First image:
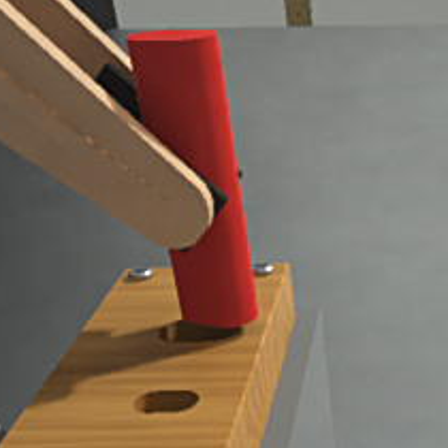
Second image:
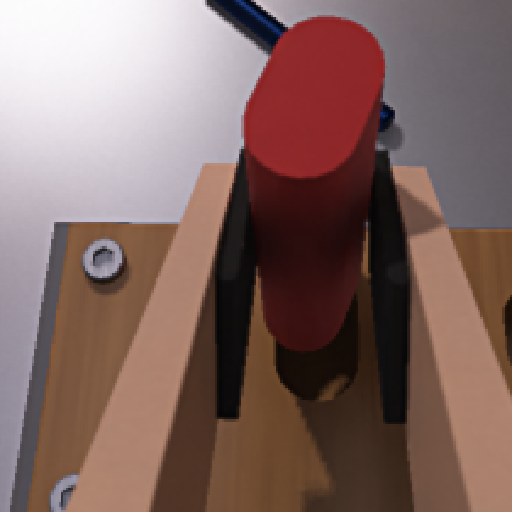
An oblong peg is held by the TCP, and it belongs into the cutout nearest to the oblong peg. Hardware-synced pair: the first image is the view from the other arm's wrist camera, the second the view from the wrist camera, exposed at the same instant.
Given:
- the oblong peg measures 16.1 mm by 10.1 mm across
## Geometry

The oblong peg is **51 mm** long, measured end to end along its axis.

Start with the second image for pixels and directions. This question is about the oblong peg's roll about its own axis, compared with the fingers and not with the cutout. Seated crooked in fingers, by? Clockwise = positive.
+22°

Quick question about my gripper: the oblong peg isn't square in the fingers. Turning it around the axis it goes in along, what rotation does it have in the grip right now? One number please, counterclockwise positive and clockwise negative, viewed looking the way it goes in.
-22°

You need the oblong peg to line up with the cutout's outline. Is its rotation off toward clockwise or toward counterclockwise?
It's off toward clockwise.

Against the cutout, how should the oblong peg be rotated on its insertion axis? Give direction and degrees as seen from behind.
Anticlockwise 22°

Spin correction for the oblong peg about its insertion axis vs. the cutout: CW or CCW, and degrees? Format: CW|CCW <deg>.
CCW 22

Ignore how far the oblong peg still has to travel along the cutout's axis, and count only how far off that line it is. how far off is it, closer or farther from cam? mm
farther, 4.5 mm

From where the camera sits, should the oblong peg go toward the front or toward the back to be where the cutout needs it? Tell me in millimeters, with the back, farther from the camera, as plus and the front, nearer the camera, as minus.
-4.5 mm
